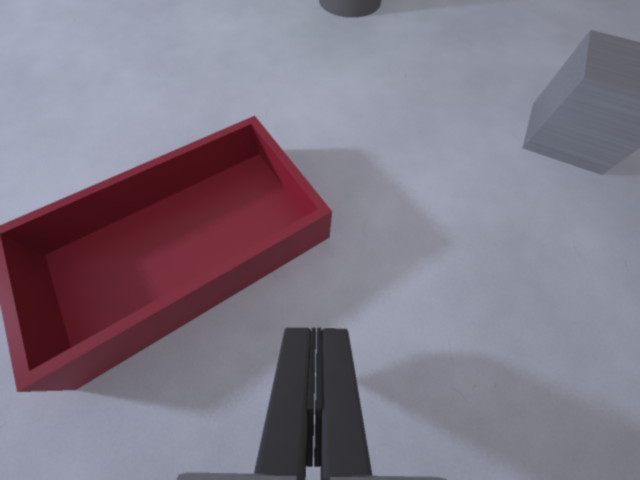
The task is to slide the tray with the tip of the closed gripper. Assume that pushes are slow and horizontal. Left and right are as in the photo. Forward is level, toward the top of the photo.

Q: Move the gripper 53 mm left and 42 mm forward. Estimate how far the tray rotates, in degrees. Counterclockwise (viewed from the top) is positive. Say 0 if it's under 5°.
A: 0

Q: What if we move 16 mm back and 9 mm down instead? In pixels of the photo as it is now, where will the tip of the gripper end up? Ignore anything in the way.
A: (315, 401)

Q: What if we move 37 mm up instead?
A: (316, 333)

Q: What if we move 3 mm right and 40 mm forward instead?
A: (324, 243)

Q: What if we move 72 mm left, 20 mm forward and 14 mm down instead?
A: (140, 301)

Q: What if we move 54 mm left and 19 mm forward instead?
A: (169, 295)

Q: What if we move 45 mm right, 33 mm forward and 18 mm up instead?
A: (451, 239)
